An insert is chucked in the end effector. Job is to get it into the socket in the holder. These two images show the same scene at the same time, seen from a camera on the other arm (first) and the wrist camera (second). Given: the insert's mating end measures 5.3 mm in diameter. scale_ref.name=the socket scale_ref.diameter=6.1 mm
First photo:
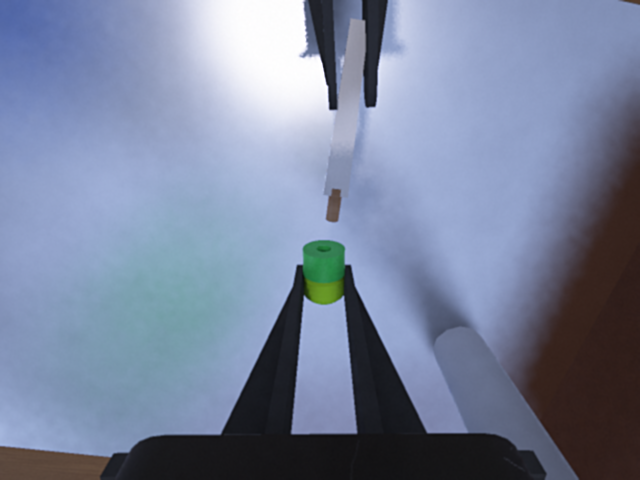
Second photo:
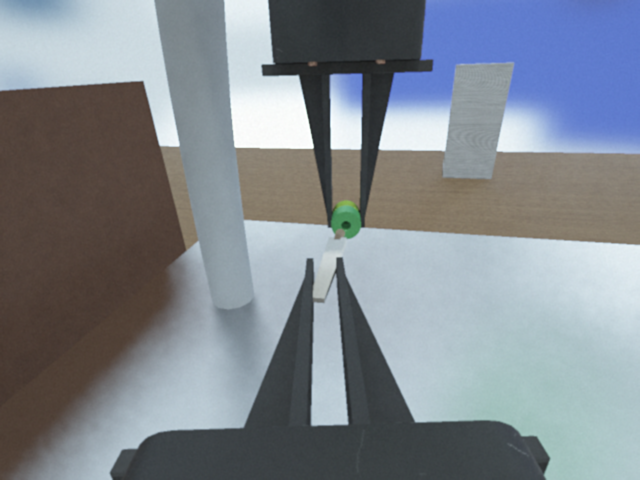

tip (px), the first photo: (331, 220)
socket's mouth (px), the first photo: (323, 248)
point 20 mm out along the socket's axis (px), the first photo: (323, 203)
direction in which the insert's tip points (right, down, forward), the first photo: [-0.12, 0.90, 0.42]
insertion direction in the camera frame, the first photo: [0.00, 0.90, 0.43]
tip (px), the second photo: (340, 232)
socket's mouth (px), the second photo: (346, 225)
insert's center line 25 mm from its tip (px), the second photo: (333, 251)
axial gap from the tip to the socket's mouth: 13.3 mm
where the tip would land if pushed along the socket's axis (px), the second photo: (340, 224)
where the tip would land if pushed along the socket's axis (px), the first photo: (331, 249)
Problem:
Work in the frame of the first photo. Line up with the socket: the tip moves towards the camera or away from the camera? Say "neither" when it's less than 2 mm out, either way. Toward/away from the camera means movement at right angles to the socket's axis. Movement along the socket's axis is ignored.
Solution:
neither
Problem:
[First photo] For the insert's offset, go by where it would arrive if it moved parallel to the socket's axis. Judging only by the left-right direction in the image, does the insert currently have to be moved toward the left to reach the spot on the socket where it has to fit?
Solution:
Yes
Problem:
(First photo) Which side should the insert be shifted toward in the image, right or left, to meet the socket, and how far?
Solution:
Left, 3.3 mm
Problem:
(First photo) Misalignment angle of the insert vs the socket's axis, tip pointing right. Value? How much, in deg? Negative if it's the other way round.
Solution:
-6.9
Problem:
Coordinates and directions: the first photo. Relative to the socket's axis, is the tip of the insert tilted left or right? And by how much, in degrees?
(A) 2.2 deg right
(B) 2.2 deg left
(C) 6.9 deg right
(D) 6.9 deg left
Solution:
D
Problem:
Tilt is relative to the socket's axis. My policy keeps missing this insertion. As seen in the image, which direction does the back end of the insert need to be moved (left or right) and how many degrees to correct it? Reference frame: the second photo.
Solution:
Right, 6.9 degrees
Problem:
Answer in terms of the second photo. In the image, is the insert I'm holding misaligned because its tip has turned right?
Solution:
Yes
